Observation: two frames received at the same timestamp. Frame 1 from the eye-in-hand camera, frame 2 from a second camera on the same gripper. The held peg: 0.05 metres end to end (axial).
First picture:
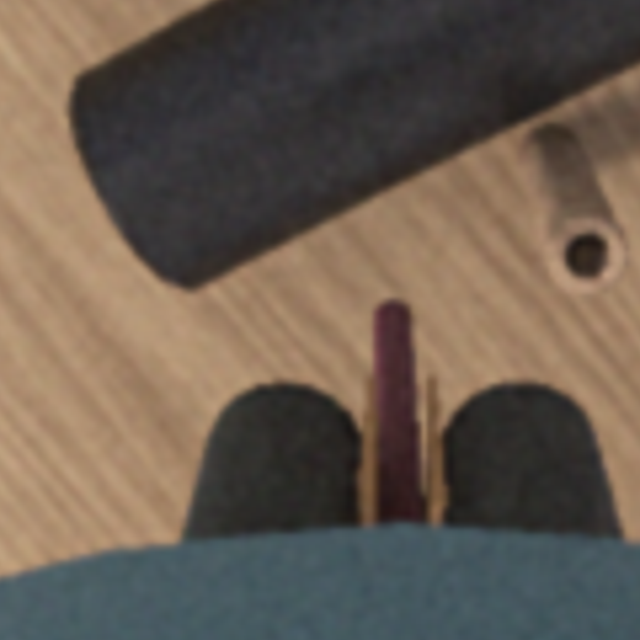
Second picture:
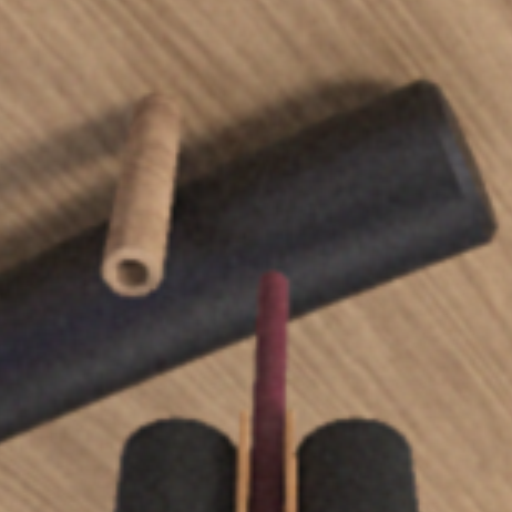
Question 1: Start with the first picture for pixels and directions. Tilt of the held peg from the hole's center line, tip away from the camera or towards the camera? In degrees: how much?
5° towards

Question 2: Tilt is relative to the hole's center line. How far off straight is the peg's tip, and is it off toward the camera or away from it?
5°, toward the camera

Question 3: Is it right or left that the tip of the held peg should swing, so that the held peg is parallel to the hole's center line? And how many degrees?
0°
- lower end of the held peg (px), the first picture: (392, 316)
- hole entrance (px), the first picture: (588, 256)
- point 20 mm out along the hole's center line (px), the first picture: (608, 311)
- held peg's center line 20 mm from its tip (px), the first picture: (396, 398)
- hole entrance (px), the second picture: (131, 273)
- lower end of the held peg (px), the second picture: (273, 283)
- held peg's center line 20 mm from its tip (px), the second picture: (270, 366)
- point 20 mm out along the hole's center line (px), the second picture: (117, 360)
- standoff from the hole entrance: 8.4 mm
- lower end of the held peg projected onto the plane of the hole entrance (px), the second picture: (272, 249)
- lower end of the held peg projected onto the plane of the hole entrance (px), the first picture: (392, 293)
